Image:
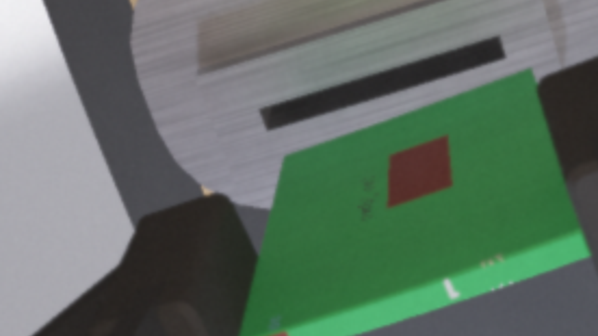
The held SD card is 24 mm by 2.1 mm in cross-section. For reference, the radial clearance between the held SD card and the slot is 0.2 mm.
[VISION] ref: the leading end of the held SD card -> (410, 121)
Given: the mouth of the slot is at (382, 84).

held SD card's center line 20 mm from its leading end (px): (411, 221)
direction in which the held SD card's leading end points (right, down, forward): [0.01, -0.23, 0.97]
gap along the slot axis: 7.4 mm
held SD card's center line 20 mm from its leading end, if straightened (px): (424, 217)
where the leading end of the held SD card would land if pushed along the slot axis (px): (406, 94)

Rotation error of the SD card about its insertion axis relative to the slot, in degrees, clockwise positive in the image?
-4.1

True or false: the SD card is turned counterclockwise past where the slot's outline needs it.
True

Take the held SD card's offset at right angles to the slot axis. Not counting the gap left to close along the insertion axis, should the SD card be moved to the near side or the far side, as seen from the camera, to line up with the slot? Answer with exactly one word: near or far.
near

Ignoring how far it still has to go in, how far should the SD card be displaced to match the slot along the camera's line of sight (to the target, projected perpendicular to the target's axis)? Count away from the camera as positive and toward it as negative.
-1.4 mm

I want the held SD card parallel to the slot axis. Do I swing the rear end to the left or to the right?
right

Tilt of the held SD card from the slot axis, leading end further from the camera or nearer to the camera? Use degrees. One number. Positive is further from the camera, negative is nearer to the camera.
-0.6

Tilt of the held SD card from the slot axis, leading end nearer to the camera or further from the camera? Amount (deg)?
0.6° nearer
